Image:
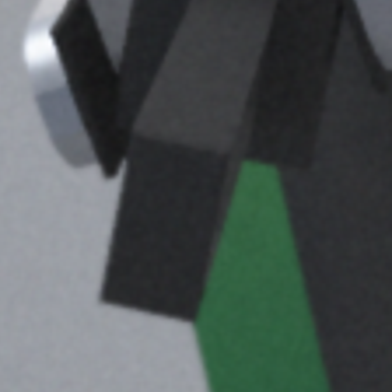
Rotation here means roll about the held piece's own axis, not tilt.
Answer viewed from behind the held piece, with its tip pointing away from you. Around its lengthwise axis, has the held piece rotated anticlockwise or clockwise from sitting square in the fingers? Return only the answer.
Anticlockwise
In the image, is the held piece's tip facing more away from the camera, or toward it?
Toward
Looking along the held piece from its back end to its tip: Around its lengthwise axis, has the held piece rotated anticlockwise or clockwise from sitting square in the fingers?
Anticlockwise
